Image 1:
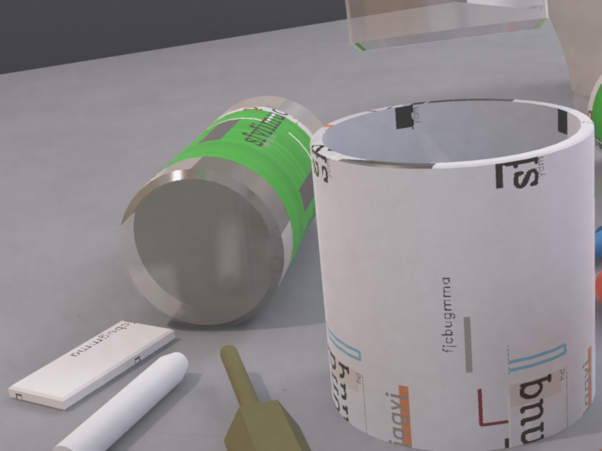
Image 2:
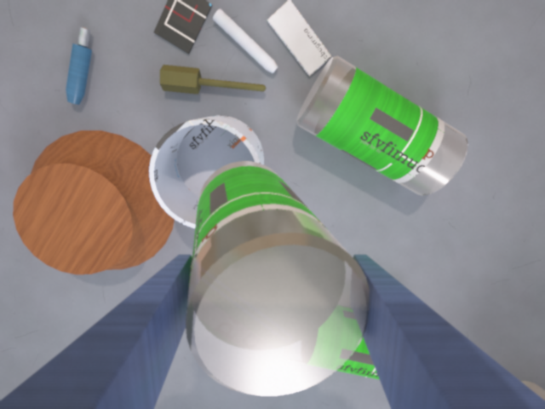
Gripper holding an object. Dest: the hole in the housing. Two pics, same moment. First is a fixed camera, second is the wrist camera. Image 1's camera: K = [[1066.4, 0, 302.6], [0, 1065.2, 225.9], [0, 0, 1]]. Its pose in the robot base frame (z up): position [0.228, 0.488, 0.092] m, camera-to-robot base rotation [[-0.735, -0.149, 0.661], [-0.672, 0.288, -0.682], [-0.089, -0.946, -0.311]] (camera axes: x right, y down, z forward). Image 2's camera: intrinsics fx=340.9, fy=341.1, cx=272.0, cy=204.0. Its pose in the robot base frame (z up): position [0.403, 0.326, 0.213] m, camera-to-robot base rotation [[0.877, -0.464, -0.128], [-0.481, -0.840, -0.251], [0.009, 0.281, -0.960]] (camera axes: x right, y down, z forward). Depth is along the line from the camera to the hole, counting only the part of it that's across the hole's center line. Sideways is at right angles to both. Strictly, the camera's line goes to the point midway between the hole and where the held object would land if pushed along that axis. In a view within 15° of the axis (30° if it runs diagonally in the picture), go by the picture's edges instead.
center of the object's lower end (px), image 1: [449, 40]
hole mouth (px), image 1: [449, 128]
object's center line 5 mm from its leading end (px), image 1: [446, 17]
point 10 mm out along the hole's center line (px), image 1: [446, 81]
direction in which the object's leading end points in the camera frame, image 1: [0.12, 0.98, 0.15]
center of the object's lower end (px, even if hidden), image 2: [244, 205]
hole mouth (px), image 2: [205, 177]
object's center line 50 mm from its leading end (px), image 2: [258, 248]
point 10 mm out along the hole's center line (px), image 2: [202, 181]
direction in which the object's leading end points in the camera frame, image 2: [-0.18, -0.29, 0.94]
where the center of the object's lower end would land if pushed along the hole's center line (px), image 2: [246, 197]
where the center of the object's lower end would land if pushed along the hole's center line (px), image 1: [452, 104]
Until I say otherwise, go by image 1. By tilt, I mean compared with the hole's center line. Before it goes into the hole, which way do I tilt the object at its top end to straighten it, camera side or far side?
Camera side
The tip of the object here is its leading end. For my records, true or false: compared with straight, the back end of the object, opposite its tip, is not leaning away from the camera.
False
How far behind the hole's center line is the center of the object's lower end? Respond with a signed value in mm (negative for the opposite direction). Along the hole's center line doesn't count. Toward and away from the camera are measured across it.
23.5
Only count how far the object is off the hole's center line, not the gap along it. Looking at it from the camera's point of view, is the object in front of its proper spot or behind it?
behind
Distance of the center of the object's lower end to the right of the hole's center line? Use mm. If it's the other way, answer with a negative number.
0.9
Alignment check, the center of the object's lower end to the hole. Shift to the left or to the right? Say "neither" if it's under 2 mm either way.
neither
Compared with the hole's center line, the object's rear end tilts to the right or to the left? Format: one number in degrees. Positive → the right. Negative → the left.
-3
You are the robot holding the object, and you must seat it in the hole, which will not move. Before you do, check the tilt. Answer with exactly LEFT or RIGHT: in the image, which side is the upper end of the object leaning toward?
LEFT
